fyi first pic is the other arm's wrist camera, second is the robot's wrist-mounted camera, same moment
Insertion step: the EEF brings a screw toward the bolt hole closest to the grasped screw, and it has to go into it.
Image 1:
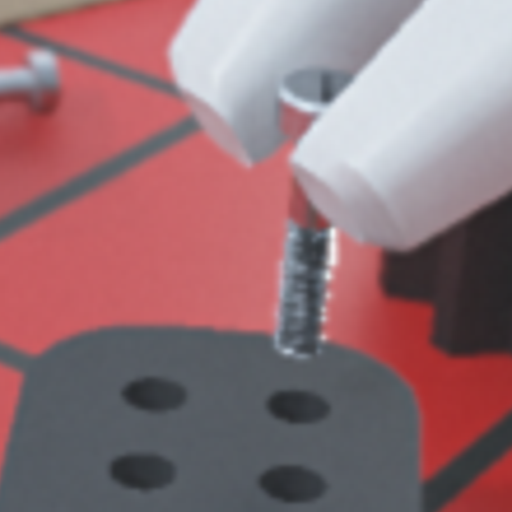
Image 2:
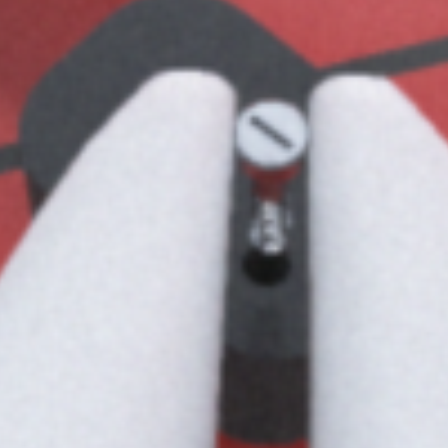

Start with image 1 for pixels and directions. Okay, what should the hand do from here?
It's lined up and straight, so push it straight in.

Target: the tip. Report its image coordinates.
(297, 345)

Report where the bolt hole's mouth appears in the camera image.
(297, 406)

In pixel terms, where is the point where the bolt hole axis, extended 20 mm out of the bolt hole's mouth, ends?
(325, 112)

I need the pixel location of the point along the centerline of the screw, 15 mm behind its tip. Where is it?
(322, 124)

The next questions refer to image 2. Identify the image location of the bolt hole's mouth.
(266, 264)

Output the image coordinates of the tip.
(269, 236)

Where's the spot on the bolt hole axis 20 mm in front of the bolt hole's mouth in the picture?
(277, 151)

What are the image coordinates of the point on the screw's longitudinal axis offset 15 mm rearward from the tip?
(271, 148)

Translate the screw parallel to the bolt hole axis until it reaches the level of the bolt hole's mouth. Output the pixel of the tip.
(266, 259)

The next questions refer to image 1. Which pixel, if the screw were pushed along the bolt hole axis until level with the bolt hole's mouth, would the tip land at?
(292, 408)

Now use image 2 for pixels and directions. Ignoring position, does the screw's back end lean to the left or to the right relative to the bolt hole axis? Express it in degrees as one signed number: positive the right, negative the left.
-2
